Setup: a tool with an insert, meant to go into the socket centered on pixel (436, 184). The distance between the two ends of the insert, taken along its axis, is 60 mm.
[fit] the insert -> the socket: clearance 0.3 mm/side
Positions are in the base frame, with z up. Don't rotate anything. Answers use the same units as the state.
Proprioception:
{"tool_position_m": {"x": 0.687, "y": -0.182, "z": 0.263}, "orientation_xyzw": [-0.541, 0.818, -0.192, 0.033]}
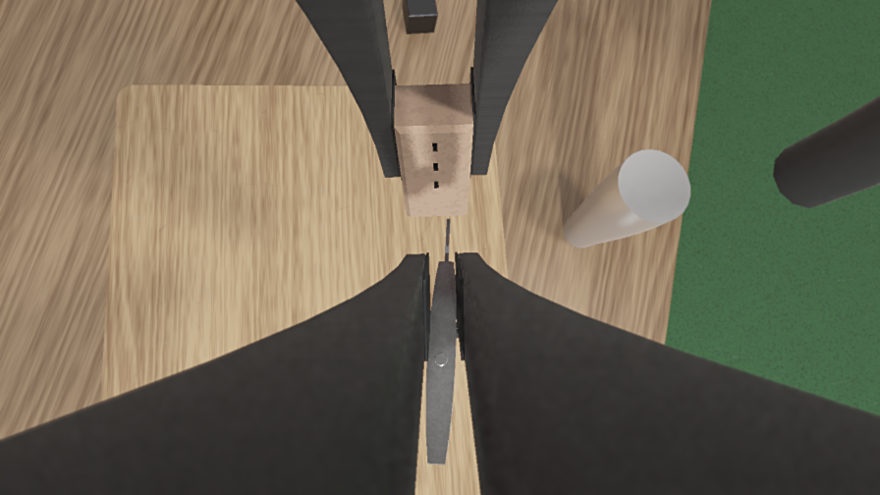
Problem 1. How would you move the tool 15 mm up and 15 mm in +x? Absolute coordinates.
{"x": 0.702, "y": -0.182, "z": 0.278}
